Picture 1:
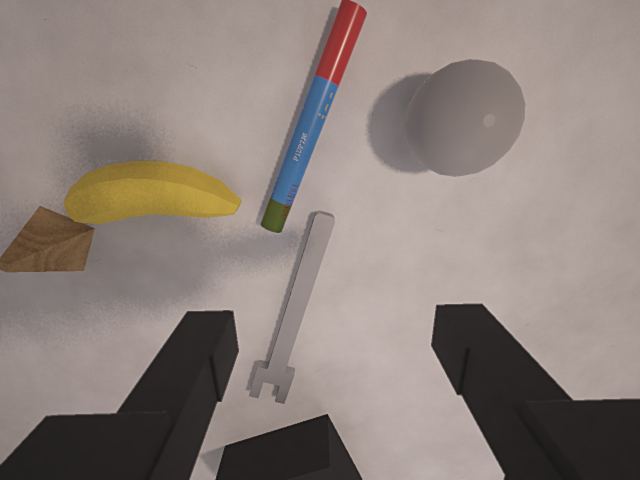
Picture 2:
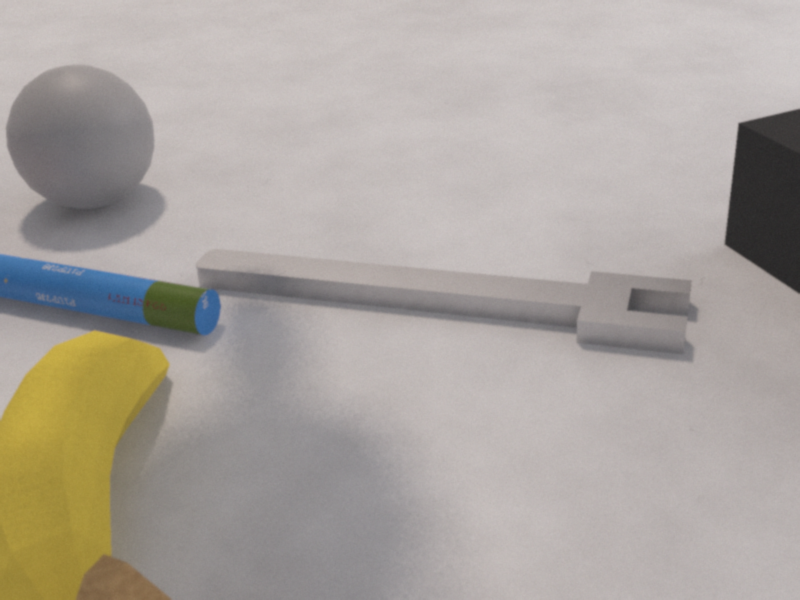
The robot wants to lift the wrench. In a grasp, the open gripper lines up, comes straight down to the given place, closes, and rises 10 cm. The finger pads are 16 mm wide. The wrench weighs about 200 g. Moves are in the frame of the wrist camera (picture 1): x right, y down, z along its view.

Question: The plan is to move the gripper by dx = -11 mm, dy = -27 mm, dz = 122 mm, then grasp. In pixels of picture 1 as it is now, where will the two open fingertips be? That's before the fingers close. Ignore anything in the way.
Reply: [266, 244] and [356, 242]

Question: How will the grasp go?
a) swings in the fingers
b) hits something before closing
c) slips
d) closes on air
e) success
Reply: e
